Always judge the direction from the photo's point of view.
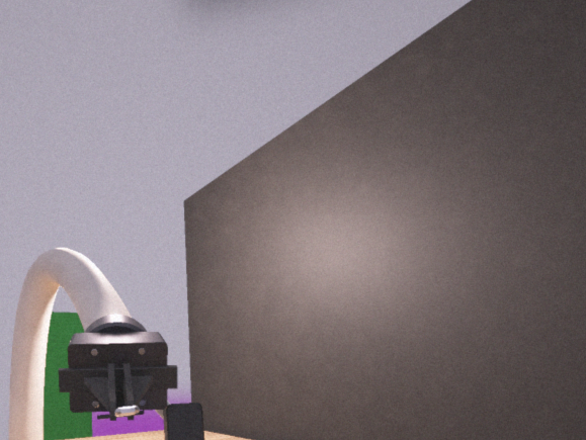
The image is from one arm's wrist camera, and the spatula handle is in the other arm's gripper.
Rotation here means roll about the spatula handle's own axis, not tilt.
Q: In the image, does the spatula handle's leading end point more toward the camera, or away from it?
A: Toward
